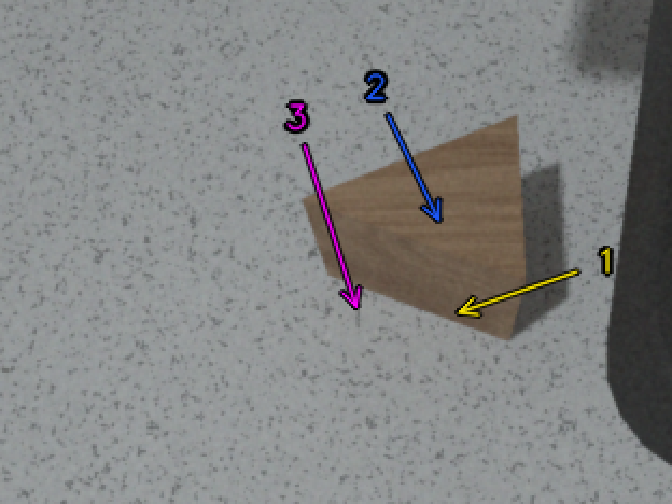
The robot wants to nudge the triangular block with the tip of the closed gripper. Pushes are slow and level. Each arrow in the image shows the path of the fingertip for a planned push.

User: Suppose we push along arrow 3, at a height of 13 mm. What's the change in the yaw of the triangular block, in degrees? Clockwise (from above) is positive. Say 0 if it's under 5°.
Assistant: -53
